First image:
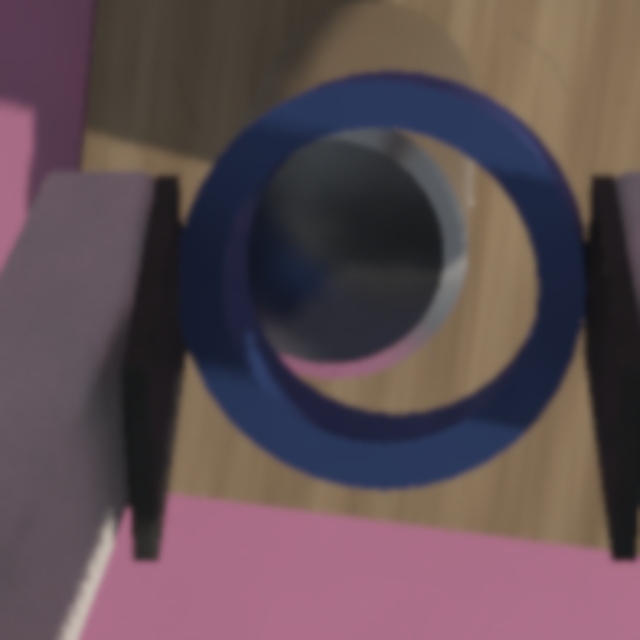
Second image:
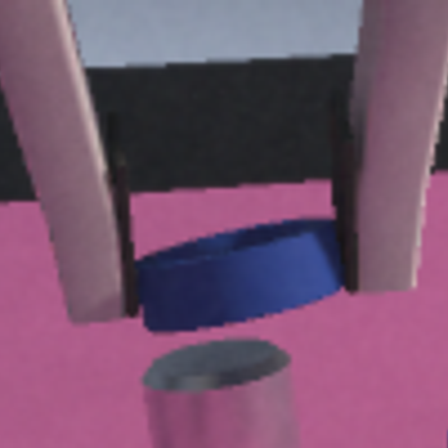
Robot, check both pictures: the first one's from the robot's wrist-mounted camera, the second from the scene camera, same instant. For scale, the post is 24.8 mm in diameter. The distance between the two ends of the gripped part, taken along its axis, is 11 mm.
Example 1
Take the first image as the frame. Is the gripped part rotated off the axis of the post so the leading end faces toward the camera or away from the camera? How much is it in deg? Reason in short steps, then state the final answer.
Leading end at (393, 264)
10 mm back along its center line: (379, 284)
If it were straight, that would be at (387, 299)
The difference has a component of 11.7 px toward the camera
At about 11.89 px/mm, that's 11.7 / 11.89 = 1.0 mm
Its back end leans asin(1.0 / 10) = 6° that way, so its leading end points away from the camera
Answer: Away, 6°
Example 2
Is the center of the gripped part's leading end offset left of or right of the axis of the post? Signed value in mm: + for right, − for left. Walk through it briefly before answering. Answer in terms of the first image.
Leading end at (393, 264), post at (328, 252)
Gap along the axis ≈ 7.0 mm
Pushed straight on, it lands at (397, 242)
Its miss has a component of 65.1 px right
Scale that way ≈ 11.27 px/mm
Offset = 65.1 / 11.27 = 5.8 mm
Answer: 5.8
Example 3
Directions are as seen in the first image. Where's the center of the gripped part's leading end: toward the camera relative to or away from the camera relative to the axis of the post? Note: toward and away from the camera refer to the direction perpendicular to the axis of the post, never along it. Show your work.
The first image: leading end at (393, 264), post at (328, 252)
The second image: leading end at (245, 307), post at (214, 356)
Let g be the gap along the axis, d the offset away from the first image's camera, and s the offset to the right in the first image
s ≈ 5.8 mm
In the first image it looks -0.6 mm out along the axis: 0.28 g + 0.96 d - 0.05 s = -0.6
In the second image it looks 7.1 mm out along the axis: 0.97 g - 0.25 d - 0.05 s = 7.1
Solving: g = 7.0 mm, d = -2.4 mm
Answer: Toward
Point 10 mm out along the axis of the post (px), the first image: (318, 285)
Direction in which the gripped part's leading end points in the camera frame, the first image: [0.12, -0.04, 0.99]
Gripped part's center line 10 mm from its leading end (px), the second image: (232, 246)
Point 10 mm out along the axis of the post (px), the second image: (205, 296)
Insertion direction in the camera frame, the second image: [0.15, 0.88, 0.44]
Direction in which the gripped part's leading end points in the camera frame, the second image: [0.22, 0.92, 0.34]
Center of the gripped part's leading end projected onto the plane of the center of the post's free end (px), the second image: (250, 349)
